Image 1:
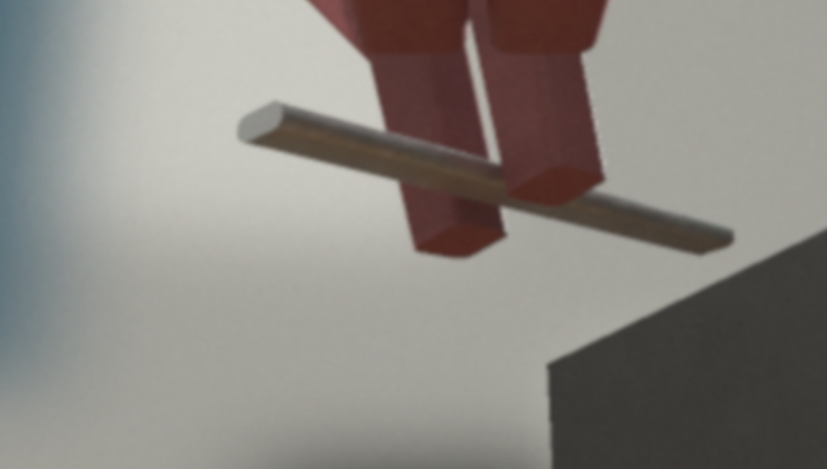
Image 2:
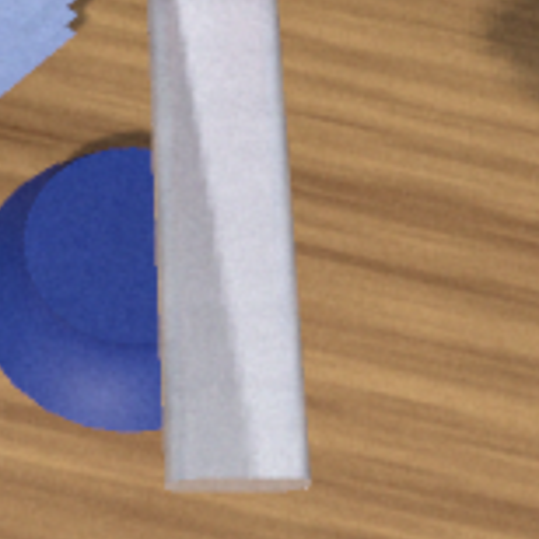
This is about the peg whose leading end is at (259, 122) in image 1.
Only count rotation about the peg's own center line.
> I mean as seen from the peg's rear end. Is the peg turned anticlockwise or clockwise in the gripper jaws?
anticlockwise

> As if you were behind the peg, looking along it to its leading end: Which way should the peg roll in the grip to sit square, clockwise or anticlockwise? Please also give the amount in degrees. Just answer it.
clockwise, 7°

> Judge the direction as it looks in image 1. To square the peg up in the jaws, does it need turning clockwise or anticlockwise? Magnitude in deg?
anticlockwise, 7°
